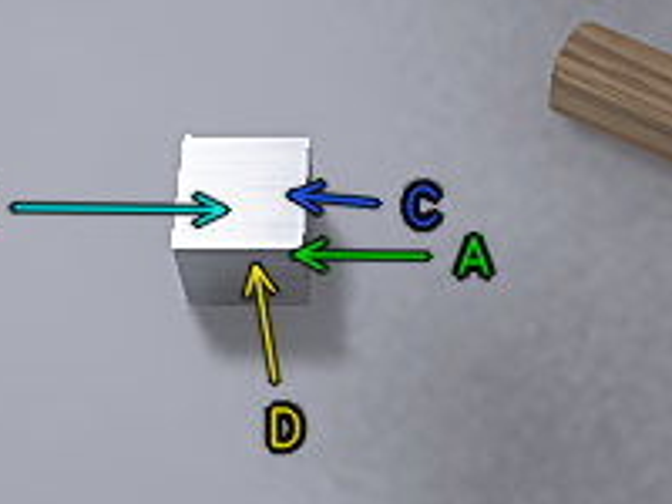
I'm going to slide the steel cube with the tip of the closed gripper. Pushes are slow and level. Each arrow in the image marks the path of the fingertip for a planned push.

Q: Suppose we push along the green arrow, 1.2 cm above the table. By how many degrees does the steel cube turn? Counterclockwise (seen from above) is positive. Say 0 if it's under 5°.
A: -10
